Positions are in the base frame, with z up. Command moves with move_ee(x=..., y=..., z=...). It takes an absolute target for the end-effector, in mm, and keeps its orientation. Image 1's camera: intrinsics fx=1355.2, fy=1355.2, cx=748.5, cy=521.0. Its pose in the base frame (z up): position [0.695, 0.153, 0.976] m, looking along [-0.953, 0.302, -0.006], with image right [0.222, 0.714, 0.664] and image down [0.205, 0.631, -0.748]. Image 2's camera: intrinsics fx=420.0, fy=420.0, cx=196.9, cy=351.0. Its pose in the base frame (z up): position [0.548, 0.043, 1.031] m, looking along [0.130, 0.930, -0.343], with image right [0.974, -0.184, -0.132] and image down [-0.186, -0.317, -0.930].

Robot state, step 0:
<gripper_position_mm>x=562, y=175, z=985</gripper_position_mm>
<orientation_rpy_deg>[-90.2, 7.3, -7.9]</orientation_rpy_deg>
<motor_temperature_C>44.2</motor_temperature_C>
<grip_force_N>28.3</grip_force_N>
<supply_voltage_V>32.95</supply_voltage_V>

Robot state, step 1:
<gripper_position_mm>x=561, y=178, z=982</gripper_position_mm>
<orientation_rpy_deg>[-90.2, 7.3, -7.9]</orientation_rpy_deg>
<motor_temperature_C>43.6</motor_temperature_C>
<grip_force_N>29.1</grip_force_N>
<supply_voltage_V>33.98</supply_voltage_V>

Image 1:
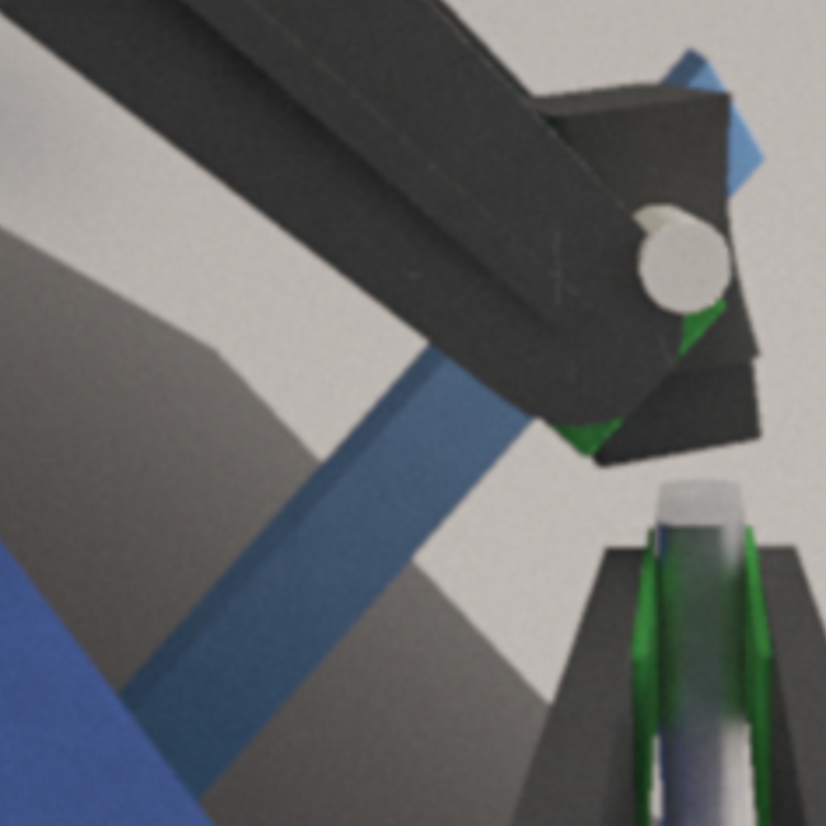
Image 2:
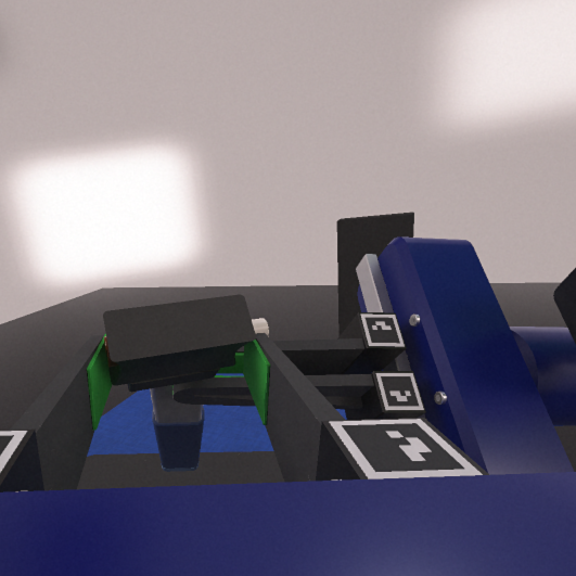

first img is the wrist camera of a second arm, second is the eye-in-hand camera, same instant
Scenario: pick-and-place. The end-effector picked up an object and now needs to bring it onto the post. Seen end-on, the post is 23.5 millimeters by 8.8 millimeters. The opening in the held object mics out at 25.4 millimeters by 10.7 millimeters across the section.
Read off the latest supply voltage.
33.98 V
